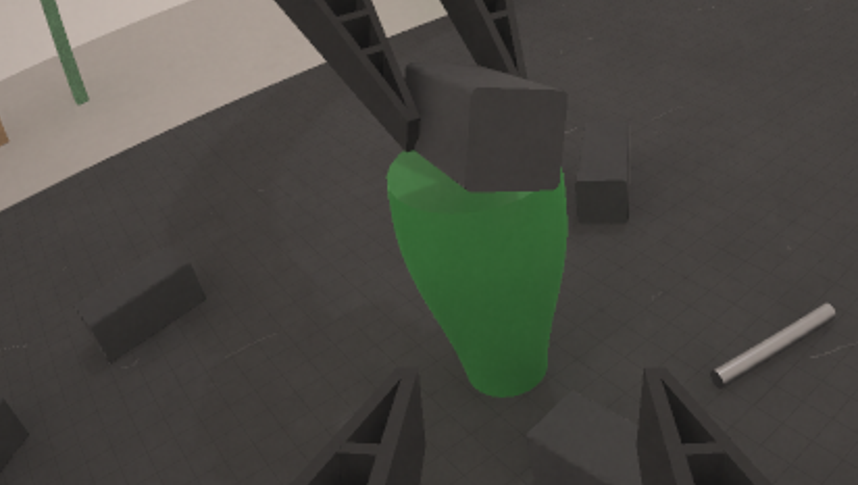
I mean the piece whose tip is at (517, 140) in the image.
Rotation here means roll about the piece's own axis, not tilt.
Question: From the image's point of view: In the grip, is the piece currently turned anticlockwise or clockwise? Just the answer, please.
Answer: clockwise
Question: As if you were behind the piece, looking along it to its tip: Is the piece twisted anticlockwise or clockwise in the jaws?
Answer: anticlockwise
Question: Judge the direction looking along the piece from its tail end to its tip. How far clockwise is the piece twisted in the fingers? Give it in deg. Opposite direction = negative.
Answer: -18
